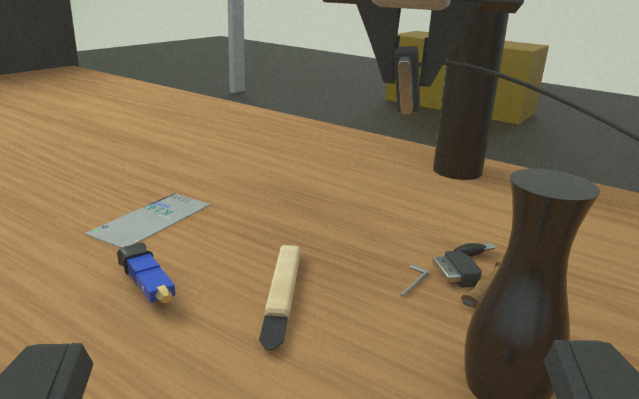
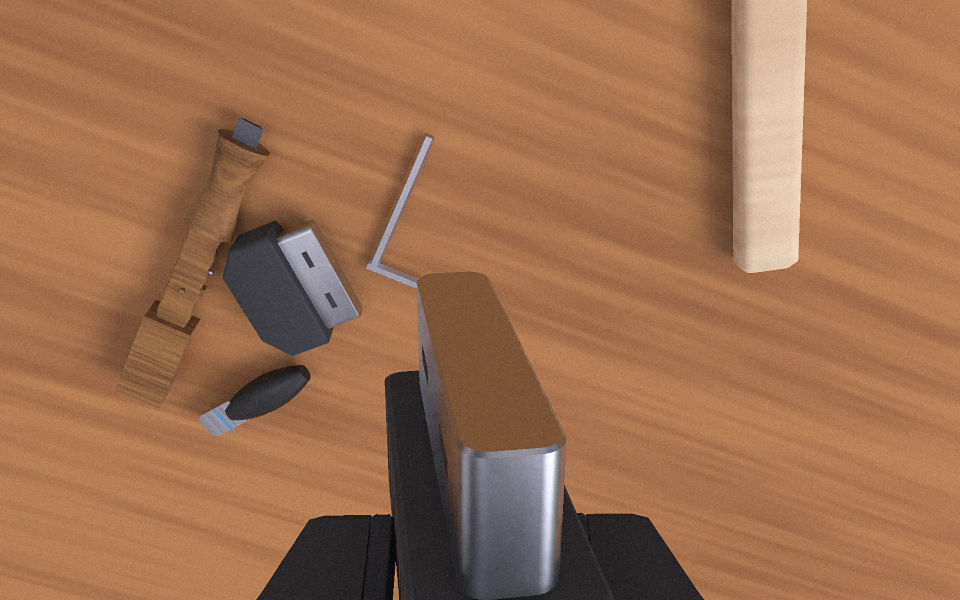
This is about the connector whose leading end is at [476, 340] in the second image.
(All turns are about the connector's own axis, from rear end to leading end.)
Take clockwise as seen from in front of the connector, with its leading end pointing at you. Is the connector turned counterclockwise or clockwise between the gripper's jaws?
Counterclockwise

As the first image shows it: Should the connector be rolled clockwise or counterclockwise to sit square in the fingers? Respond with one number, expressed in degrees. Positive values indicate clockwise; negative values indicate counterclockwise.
9

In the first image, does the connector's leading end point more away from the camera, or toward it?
Toward
